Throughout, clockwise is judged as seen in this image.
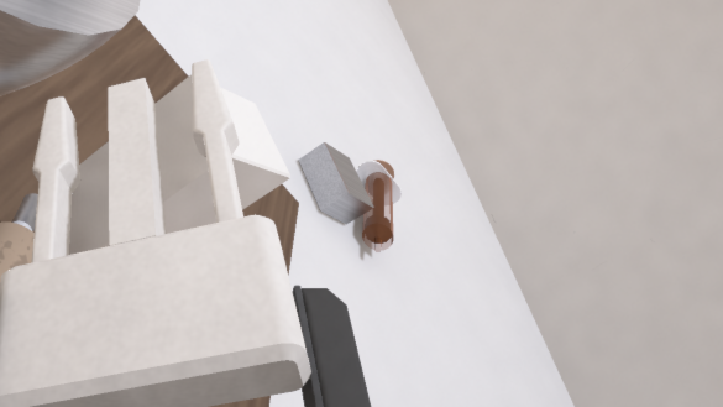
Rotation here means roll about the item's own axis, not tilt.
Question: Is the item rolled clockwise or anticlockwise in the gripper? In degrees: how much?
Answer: anticlockwise, 16 deg
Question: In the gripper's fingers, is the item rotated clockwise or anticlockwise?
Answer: anticlockwise
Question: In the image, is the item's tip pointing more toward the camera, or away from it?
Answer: away
